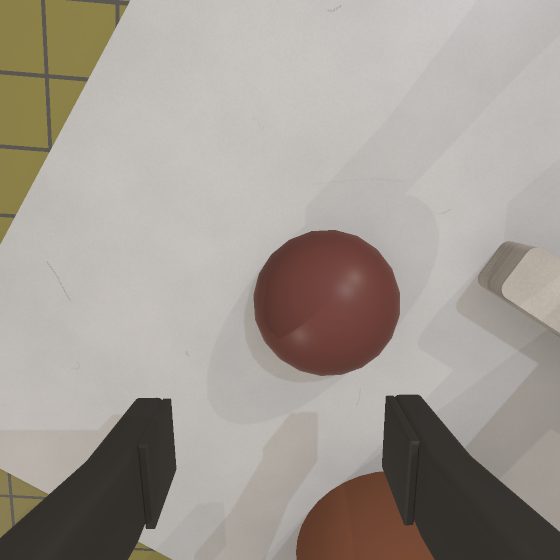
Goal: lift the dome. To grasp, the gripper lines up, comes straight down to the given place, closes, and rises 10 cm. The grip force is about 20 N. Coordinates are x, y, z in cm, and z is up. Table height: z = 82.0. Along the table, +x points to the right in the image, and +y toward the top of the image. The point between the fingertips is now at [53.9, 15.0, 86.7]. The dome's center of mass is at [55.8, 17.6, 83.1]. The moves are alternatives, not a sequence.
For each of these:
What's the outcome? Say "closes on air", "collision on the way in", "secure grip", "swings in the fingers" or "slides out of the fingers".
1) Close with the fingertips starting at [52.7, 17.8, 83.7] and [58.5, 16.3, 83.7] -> slides out of the fingers
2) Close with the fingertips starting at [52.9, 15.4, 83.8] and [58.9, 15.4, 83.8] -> slides out of the fingers
